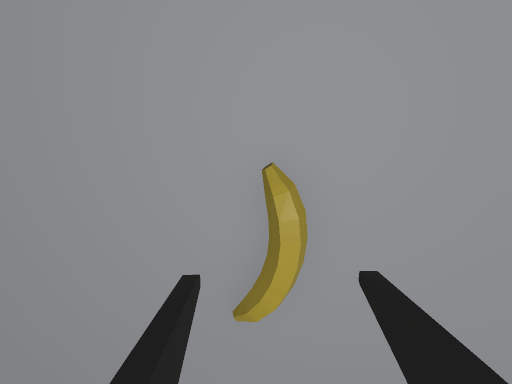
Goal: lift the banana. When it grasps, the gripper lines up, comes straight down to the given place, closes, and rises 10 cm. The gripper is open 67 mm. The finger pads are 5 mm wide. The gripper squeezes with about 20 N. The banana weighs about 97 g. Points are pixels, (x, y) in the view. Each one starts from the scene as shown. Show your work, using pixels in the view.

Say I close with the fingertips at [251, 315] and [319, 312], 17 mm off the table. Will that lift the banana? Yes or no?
Way in: a finger hits the banana at [250, 318].
Answer: No

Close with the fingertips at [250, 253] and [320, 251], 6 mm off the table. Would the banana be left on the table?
Way in: clear.
The fingers overlap it by 24 mm from their tips.
Width at the pads: 36 mm
Once gripped, the pads press on it about 10° from head-on.
Weight: about 97 g
Center of mass: [277, 256], 5 mm horizontally from the middle of where it's gripped
The pads can hold that.
Answer: No.

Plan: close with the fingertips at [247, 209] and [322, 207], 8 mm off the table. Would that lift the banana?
Way in: clear.
The fingers overlap it by 21 mm from their tips.
Width at the pads: 34 mm
Once gripped, the pads press on it about 5° from head-on.
Weight: about 97 g
Center of mass: [277, 256], 46 mm horizontally from the middle of where it's gripped
The pads can hold that.
Answer: Yes.

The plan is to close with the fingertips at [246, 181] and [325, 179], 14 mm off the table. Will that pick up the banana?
Way in: clear.
The fingers overlap it by 7 mm from their tips.
They meet a corner or a slope.
That's too steep for friction to hold.
Answer: No

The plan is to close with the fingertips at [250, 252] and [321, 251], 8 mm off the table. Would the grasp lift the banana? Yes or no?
Way in: clear.
The fingers overlap it by 22 mm from their tips.
Width at the pads: 36 mm
Once gripped, the pads press on it about 10° from head-on.
Weight: about 97 g
Center of mass: [277, 256], 3 mm horizontally from the middle of where it's gripped
The pads can hold that.
Answer: Yes

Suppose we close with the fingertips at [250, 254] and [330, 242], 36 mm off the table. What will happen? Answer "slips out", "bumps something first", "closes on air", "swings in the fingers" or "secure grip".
Way in: clear.
Between the pads: nothing. They close 5 mm short of it.
Answer: closes on air
